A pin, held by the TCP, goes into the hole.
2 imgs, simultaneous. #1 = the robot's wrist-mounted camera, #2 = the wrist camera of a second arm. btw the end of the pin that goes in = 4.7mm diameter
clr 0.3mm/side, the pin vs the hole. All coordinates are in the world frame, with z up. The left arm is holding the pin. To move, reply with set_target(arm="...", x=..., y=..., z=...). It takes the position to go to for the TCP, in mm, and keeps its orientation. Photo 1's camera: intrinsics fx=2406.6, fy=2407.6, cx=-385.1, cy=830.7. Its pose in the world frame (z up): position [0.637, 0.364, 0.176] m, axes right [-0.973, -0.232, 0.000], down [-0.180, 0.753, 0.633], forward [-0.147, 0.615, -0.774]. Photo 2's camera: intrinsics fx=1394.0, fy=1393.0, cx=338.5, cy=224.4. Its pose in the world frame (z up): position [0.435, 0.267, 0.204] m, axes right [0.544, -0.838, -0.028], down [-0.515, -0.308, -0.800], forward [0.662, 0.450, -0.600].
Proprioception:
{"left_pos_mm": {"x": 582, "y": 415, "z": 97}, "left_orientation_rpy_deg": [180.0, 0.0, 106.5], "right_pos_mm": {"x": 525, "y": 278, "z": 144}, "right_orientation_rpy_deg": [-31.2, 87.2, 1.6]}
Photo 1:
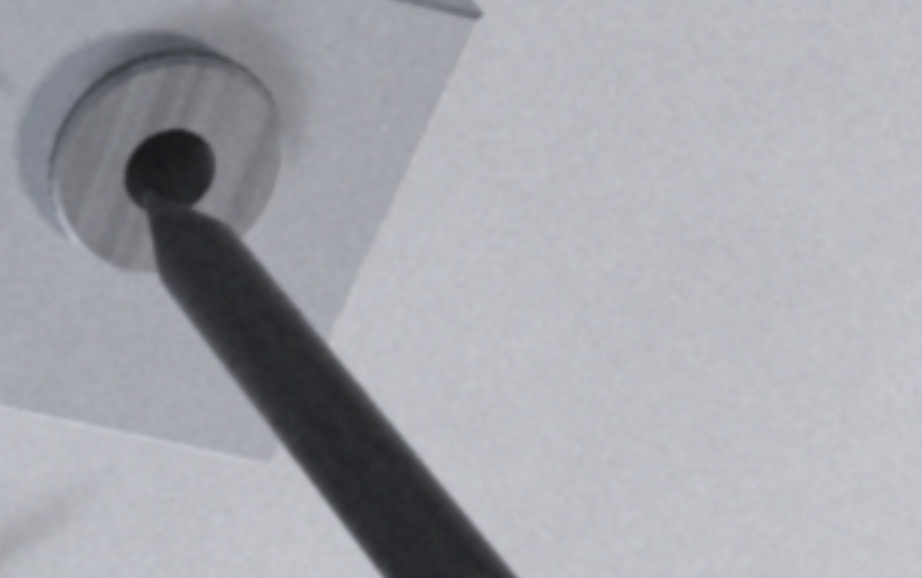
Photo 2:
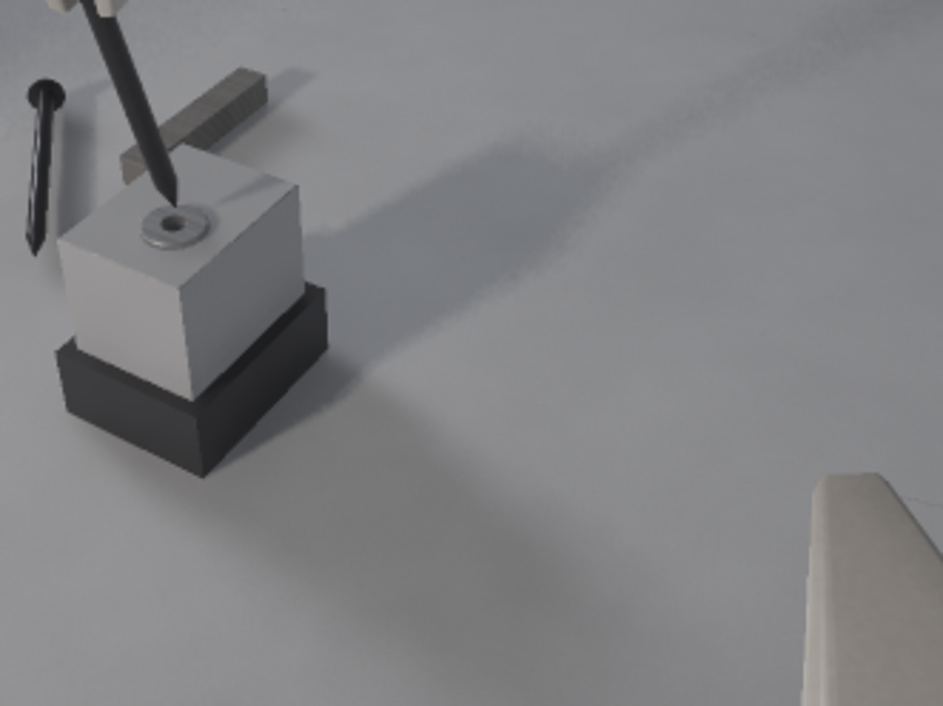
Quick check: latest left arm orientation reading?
[180.0, 0.0, 106.5]
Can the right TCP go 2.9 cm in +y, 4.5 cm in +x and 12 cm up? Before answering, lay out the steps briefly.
Now at {"x": 525, "y": 278, "z": 144}
Move by {"x": 45, "y": 29, "z": 120}
x: 525 + 45 = 570
y: 278 + 29 = 307
z: 144 + 120 = 264
=> set_target(arm="right", x=570, y=307, z=264)
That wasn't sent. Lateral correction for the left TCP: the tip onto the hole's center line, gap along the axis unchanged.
set_target(arm="left", x=580, y=415, z=97)
